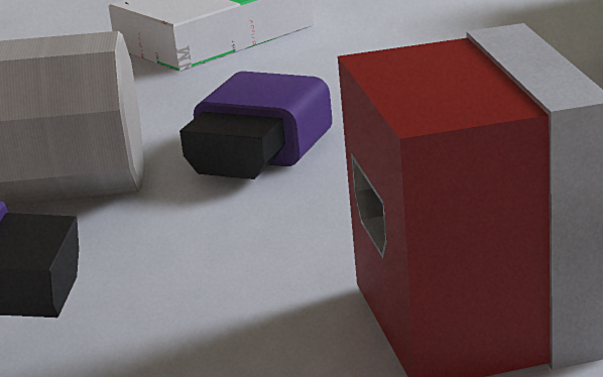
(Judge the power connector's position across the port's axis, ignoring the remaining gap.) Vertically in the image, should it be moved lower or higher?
Higher
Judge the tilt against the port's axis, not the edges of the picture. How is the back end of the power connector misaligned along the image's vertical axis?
Tilted up
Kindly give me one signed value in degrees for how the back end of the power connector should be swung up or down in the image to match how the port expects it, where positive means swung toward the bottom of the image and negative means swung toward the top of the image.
+13°
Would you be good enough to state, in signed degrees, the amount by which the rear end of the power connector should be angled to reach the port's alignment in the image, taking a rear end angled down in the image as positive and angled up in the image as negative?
+13°
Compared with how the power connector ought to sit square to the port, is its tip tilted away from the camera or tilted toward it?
Toward it
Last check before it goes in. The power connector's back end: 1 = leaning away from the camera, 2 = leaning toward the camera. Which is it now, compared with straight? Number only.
1
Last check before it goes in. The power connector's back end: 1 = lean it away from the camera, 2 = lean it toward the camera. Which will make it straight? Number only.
2
